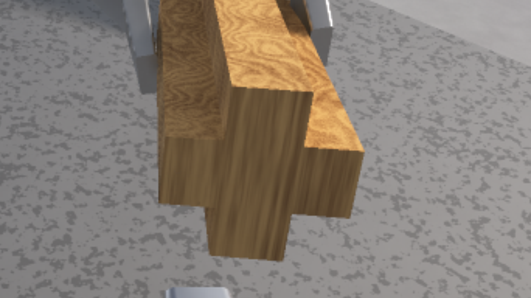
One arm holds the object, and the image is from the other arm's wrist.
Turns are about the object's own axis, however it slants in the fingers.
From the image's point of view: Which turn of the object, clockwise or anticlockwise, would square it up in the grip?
anticlockwise

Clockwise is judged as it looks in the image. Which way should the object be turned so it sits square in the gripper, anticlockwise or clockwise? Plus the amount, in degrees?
12 degrees anticlockwise

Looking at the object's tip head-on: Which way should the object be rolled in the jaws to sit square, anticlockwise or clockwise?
anticlockwise
